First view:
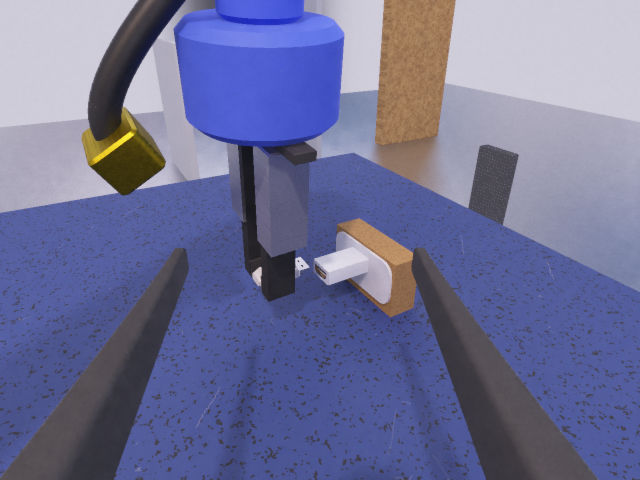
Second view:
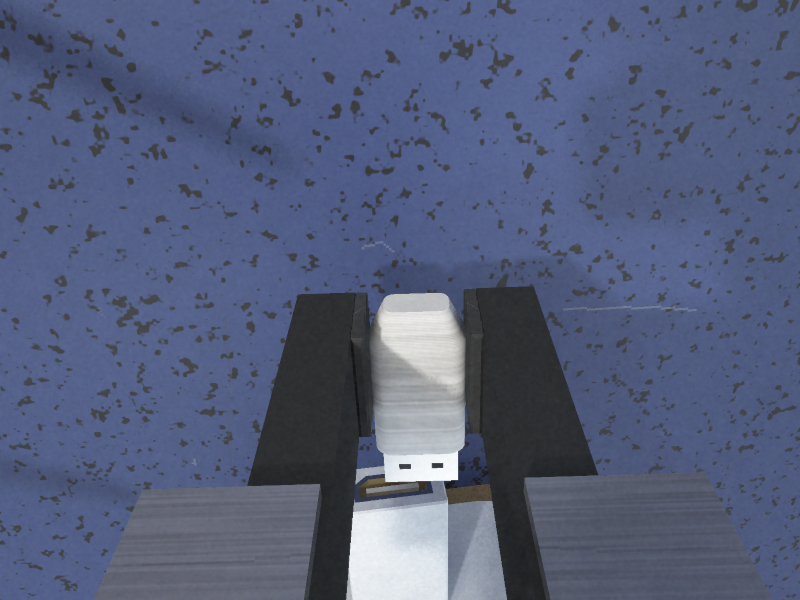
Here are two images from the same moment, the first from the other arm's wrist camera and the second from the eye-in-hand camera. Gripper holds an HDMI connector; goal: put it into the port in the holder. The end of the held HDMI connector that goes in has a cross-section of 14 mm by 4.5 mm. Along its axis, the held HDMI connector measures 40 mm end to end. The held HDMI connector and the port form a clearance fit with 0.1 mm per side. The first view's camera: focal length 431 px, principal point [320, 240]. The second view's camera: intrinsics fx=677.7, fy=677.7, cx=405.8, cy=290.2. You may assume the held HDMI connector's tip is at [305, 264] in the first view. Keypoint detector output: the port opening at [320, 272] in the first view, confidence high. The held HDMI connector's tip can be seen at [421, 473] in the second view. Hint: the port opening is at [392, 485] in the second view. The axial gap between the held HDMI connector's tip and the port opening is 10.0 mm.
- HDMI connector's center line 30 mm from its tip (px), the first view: [268, 275]
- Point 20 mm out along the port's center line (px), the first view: [296, 279]
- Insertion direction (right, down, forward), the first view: [0.86, -0.24, 0.45]
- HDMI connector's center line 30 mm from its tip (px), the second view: [417, 349]
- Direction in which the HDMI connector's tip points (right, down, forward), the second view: [0.03, 0.85, 0.52]
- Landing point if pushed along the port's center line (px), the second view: [422, 508]
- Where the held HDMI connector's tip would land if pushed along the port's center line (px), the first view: [316, 260]
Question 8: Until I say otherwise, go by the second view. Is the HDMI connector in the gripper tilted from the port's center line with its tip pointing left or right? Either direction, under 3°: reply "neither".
neither
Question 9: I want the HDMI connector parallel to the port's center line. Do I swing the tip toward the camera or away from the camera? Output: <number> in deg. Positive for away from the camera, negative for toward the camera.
0.0
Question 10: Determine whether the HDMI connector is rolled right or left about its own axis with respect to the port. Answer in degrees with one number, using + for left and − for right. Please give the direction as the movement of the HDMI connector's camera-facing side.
7.0
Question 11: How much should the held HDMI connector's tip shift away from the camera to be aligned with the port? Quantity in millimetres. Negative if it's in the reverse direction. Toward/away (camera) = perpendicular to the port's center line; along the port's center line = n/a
6.5
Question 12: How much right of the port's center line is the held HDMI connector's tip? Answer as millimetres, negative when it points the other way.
6.0
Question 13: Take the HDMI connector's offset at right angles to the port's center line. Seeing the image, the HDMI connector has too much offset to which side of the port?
The right
